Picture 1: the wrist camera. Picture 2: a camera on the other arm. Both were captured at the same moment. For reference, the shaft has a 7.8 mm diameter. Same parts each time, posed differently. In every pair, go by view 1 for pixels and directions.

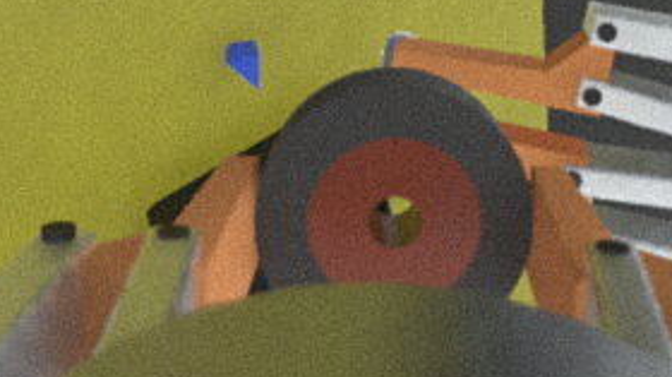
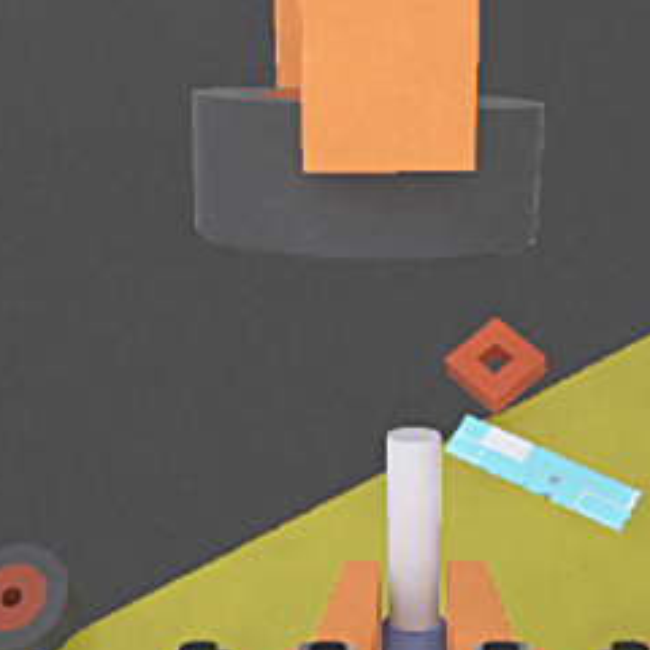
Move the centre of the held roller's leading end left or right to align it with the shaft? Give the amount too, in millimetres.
right, 1 mm
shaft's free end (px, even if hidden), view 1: x=399, y=119
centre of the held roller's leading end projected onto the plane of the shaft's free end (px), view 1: x=393, y=147
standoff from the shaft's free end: 30 mm

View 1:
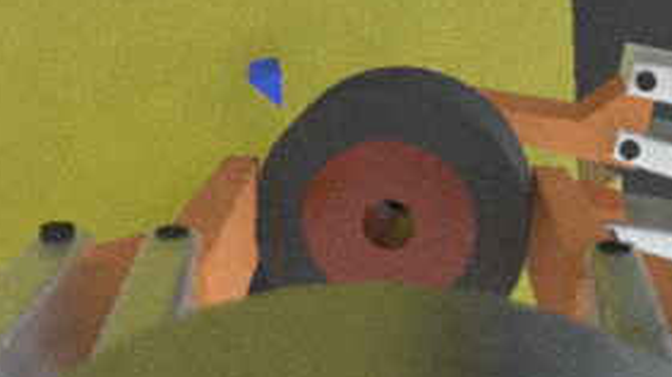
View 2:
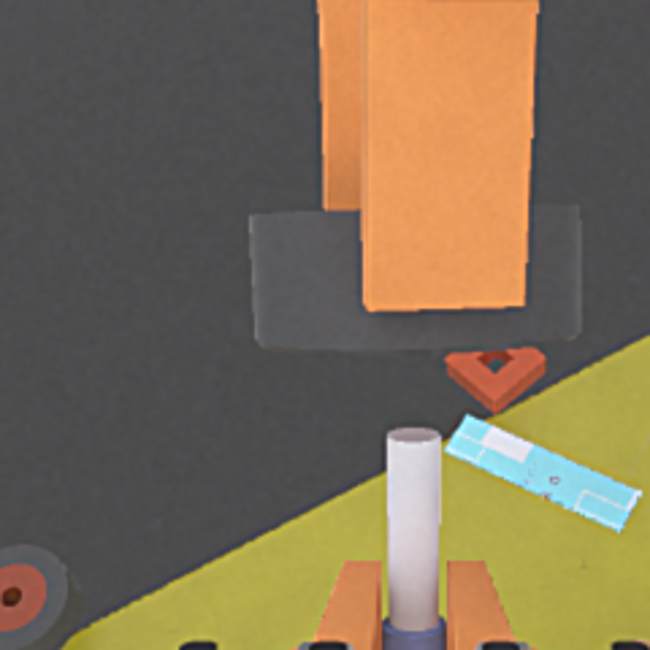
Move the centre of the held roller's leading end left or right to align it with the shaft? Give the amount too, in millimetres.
right, 3 mm
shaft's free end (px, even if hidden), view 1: x=423, y=175
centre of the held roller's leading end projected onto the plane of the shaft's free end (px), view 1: x=406, y=168
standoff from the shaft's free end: 14 mm
